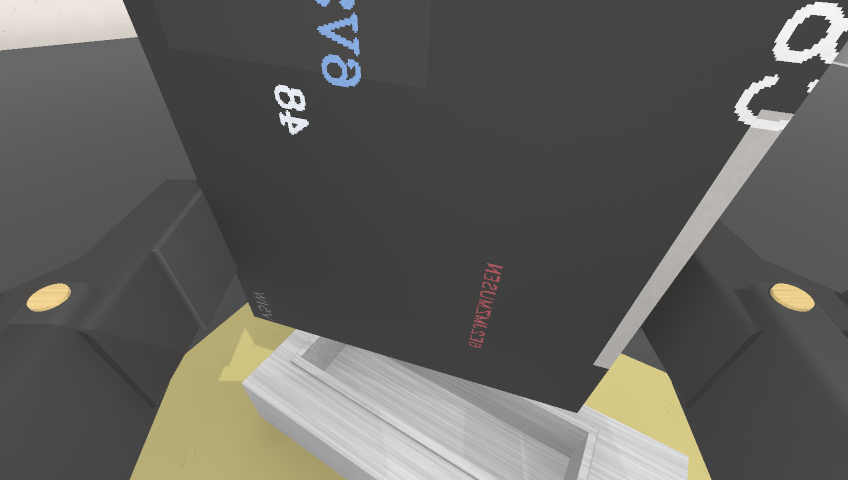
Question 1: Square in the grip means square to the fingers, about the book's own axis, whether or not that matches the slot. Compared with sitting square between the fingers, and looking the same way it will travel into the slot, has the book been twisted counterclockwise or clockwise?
clockwise

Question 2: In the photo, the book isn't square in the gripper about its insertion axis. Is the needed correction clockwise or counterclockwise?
Counterclockwise

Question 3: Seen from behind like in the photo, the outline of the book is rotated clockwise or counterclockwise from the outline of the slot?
counterclockwise

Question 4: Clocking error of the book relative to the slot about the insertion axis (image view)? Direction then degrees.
CCW 13.7 deg

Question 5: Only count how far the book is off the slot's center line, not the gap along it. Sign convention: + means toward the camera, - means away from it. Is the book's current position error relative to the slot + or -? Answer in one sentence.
The error is -.

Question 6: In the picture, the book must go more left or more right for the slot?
More right

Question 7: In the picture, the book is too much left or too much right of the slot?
Too much left

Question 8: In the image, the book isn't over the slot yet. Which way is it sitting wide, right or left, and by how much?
Left, 6.4 mm
